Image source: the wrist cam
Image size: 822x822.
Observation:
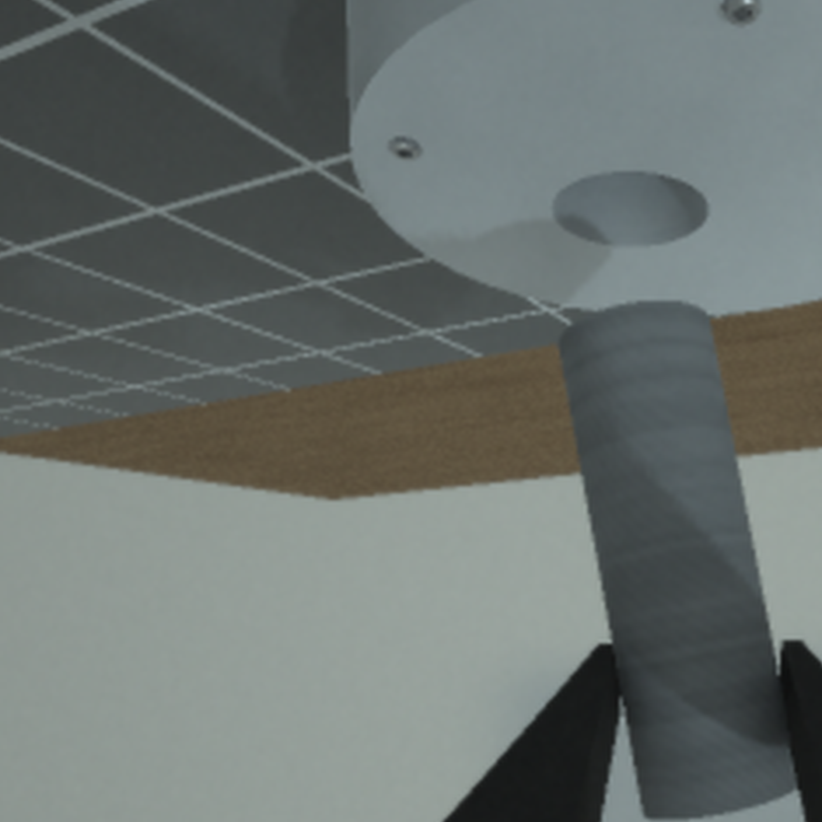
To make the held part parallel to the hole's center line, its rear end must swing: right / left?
Left

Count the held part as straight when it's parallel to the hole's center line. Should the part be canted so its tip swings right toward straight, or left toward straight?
Right

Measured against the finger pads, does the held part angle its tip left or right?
Left

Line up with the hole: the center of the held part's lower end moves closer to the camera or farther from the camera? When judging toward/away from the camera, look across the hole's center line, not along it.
Farther

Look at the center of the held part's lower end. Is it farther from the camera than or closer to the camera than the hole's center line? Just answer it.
Closer

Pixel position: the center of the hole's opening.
[631, 212]

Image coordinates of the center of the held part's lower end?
[634, 334]

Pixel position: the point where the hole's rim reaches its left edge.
[552, 212]

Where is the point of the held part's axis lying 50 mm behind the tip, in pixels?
[691, 634]

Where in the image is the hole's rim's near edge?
[629, 171]

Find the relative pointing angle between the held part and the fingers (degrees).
68.2°

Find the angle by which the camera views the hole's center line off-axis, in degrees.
63.9°

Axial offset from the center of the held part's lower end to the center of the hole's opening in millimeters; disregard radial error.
27.2 mm

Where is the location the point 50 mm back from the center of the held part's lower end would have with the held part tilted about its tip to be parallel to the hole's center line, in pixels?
[646, 639]

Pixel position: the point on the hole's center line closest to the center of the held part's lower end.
[636, 360]

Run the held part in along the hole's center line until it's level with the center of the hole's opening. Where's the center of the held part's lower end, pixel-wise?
[628, 172]
